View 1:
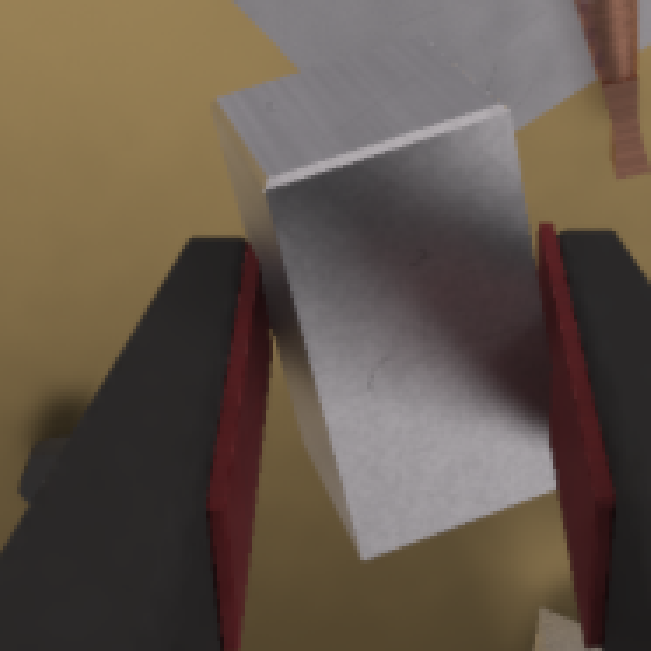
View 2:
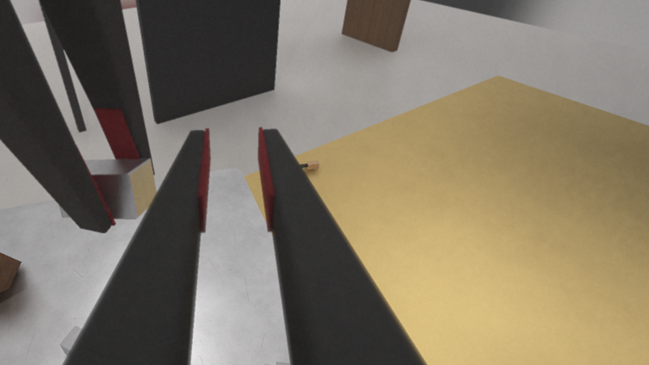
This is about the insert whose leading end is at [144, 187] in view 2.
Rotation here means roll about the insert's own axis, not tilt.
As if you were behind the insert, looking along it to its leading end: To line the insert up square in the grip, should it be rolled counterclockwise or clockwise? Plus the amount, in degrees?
18° clockwise

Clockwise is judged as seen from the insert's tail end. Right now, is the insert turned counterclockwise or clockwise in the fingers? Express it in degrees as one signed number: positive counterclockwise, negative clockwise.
18

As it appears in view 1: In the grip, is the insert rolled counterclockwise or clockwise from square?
counterclockwise

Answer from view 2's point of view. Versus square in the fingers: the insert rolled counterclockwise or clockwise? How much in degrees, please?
18° clockwise
